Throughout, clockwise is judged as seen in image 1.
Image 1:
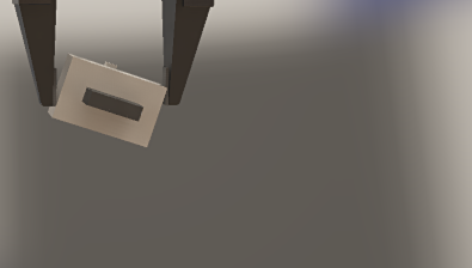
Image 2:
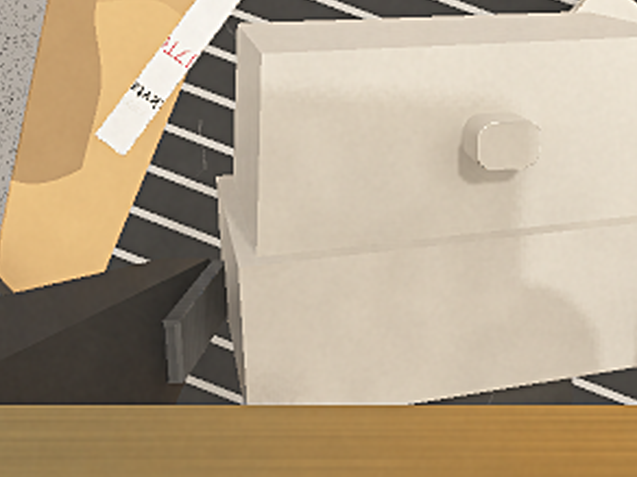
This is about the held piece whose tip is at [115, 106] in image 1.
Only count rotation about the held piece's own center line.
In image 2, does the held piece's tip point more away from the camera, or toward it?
Away
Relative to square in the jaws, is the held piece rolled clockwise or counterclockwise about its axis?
Clockwise
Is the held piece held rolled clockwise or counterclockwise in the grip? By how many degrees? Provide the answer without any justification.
Clockwise, 18 degrees
